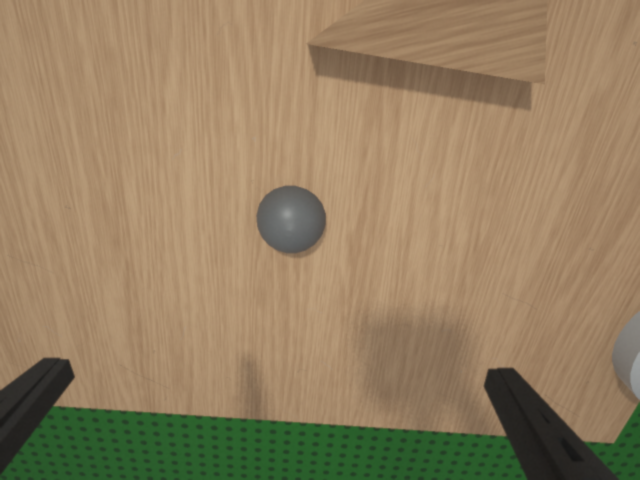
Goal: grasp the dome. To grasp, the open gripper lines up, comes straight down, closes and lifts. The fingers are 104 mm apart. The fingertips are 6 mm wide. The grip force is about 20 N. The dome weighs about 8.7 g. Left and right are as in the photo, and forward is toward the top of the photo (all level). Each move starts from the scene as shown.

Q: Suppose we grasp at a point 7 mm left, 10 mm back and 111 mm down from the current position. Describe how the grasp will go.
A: It slips out of the fingers as they lift.

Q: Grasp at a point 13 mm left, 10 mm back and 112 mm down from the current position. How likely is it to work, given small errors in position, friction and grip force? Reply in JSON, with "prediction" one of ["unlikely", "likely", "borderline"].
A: {"prediction": "borderline"}

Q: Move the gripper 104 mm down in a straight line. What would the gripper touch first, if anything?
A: Nothing
